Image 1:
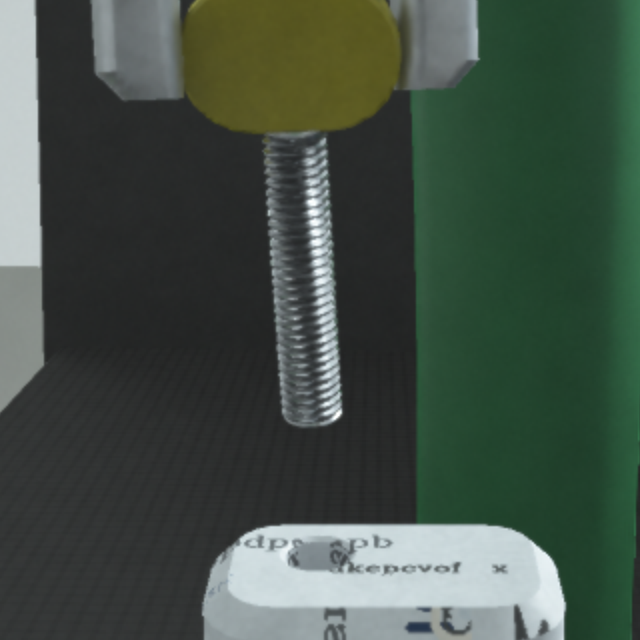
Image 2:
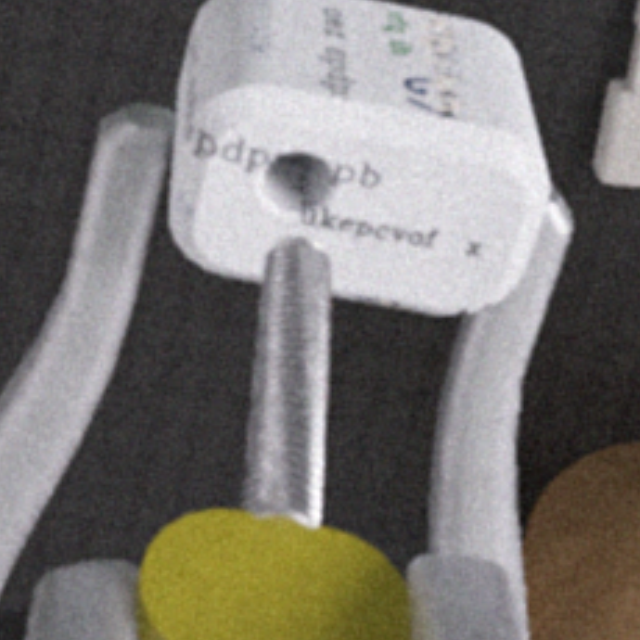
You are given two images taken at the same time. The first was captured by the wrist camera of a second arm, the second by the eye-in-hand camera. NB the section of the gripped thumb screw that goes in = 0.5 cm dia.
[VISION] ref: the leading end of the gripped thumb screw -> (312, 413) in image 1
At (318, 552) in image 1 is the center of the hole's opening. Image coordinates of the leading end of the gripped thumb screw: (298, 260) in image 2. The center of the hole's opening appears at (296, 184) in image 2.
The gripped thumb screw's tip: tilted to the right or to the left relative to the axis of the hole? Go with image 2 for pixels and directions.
Right
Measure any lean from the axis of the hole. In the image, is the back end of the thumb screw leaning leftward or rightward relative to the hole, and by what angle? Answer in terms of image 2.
Leftward, 4°
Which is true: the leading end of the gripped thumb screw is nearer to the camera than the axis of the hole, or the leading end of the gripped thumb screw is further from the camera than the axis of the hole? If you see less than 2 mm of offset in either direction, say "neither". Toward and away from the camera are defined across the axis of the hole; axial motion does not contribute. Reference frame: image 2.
neither
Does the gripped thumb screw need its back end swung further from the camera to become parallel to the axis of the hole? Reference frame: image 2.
No
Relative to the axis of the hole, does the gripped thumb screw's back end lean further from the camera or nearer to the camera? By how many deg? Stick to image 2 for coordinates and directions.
Further, 7 degrees
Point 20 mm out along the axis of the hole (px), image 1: (315, 325)
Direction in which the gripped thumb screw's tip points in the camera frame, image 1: [0.04, 0.92, 0.39]
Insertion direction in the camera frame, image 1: [0.00, 0.97, 0.26]
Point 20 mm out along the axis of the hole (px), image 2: (302, 343)
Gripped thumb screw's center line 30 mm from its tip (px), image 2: (274, 605)
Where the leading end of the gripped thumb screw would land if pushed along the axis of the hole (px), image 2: (295, 171)
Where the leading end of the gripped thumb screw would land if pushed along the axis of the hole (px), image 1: (314, 546)
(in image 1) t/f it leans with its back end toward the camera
true
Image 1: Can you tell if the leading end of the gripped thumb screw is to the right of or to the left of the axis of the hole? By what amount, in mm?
Left, 0.3 mm
